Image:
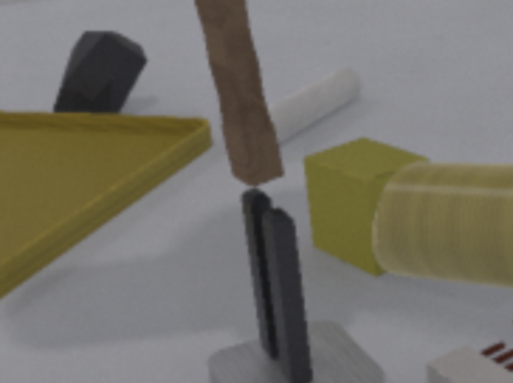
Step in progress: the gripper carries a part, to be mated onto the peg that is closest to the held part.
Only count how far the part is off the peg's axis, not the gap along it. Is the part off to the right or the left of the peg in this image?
The right

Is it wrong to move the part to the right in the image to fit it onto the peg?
Yes

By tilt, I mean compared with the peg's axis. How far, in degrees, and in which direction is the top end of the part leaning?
5° to the left

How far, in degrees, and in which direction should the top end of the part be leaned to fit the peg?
5° to the right

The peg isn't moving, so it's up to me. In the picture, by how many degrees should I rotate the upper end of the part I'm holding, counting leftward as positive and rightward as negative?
-5°
